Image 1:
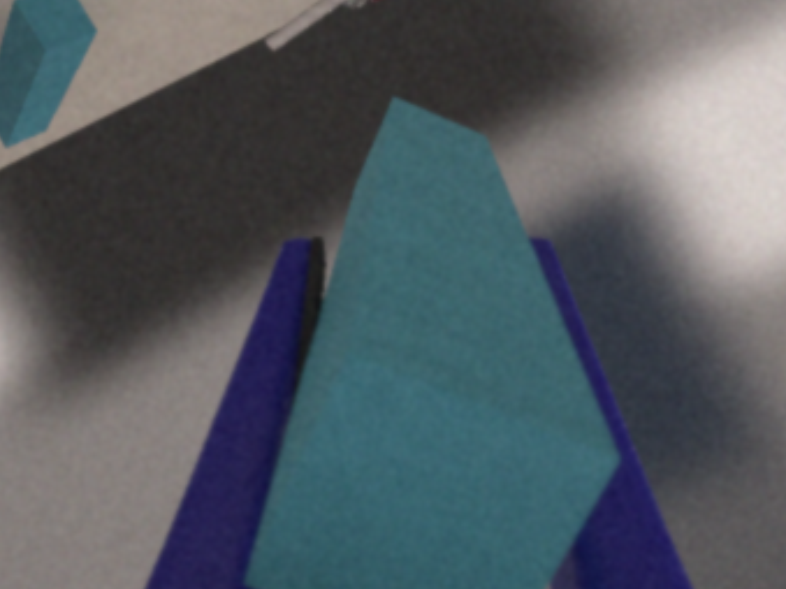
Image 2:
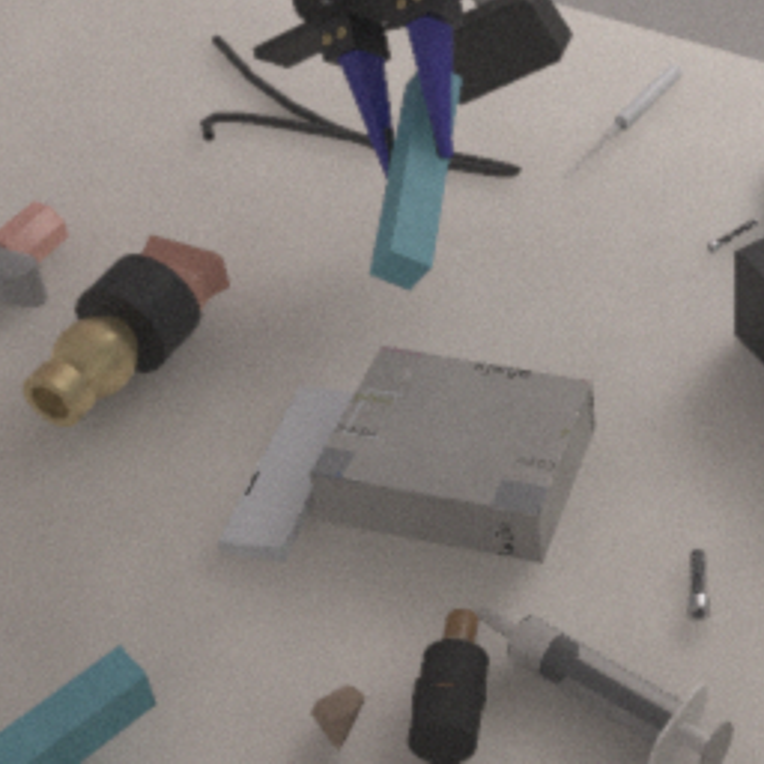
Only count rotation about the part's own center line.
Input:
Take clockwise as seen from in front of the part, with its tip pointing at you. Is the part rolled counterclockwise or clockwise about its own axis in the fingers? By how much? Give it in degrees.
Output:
Counterclockwise, 24°

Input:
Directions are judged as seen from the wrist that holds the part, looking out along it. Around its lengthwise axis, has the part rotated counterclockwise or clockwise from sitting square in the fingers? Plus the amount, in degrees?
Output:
Clockwise, 24°

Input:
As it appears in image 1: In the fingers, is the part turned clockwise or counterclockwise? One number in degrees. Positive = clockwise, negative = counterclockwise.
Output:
24

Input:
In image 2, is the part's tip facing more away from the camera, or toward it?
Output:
Toward

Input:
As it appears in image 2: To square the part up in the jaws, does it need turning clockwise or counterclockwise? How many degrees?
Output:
Clockwise, 24°
